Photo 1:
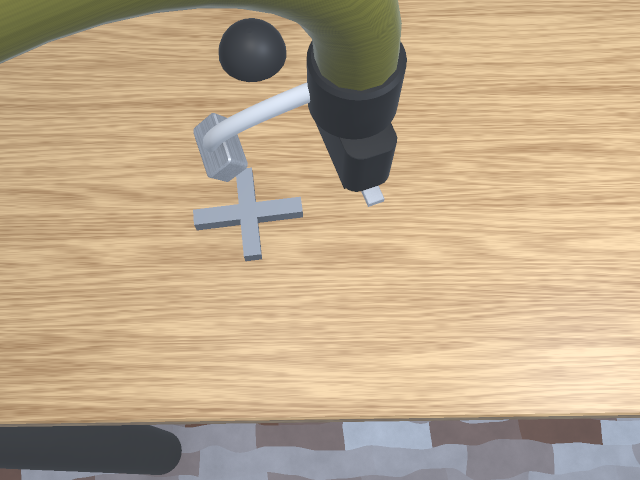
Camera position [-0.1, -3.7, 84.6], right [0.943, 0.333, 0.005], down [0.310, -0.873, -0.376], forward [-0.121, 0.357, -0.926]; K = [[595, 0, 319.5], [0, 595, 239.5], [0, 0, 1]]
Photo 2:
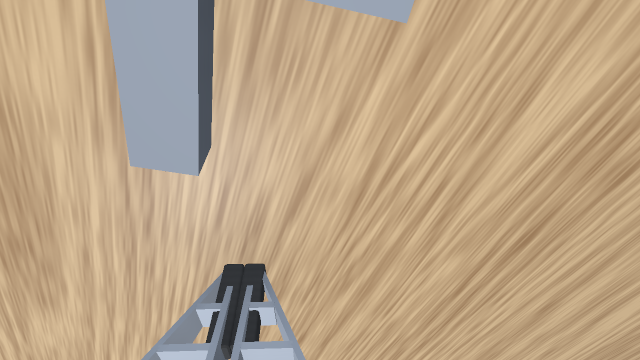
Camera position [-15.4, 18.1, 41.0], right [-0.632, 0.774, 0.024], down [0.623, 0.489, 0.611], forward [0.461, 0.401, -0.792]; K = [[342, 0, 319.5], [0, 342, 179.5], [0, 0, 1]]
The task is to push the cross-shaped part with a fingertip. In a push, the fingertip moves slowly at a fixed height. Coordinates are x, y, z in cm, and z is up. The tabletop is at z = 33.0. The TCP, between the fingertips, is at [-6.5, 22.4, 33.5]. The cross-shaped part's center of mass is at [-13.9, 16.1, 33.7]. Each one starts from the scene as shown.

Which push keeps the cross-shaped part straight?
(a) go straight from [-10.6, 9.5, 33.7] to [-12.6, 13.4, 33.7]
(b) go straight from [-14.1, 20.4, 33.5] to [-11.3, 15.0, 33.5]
(a)

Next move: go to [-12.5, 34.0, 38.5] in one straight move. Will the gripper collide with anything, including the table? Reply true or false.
false

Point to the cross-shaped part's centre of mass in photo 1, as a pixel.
[248, 213]

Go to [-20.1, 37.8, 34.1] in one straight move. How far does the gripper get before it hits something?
About 15.4 cm

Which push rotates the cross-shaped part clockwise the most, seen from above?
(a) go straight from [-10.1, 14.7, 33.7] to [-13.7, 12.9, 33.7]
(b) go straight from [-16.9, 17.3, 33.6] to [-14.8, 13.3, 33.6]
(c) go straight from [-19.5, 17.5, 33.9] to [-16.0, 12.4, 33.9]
(a)

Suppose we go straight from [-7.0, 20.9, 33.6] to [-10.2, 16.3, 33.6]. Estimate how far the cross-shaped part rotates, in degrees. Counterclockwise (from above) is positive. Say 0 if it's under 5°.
-12

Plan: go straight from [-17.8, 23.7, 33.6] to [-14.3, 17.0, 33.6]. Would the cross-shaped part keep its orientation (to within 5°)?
Yes

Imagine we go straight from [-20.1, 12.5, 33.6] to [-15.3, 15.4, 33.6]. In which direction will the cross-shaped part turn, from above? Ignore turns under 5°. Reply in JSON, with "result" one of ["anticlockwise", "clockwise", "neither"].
{"result": "neither"}

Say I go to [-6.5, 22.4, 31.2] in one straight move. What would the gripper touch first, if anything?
The table

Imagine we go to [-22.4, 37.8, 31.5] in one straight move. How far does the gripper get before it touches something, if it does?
About 5.8 cm
